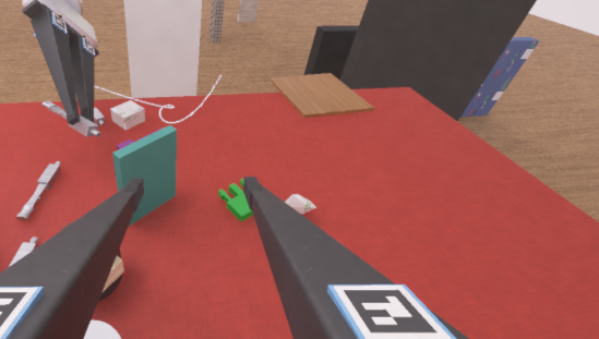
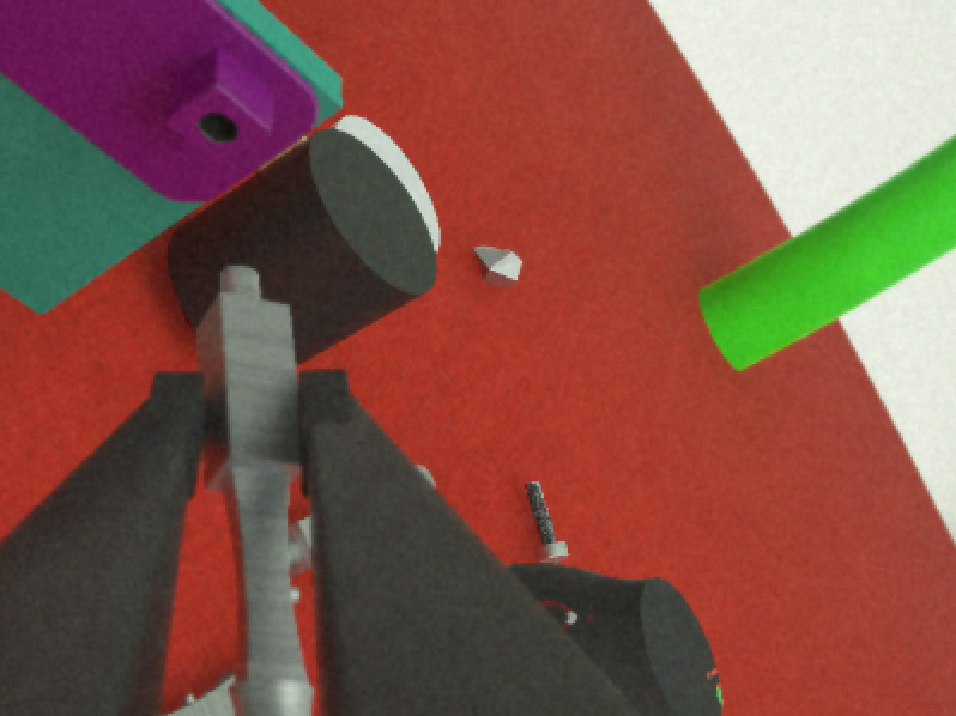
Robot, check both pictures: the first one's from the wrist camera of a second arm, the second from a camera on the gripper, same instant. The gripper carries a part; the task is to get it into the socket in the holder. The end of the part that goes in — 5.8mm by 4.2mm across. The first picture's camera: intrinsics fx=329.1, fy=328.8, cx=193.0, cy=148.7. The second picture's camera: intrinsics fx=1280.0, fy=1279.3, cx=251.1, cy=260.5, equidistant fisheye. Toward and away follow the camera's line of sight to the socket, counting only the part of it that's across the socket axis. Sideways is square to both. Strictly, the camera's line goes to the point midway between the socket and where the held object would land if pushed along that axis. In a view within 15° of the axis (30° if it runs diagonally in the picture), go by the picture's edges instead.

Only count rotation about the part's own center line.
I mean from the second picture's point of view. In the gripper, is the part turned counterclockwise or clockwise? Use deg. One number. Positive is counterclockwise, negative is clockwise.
-24
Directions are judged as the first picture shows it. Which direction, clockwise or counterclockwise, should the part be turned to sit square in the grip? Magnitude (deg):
Clockwise, 24°
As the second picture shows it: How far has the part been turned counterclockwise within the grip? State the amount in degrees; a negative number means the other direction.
-24
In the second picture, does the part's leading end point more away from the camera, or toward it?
Away
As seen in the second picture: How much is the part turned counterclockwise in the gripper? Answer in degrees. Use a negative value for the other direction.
-24
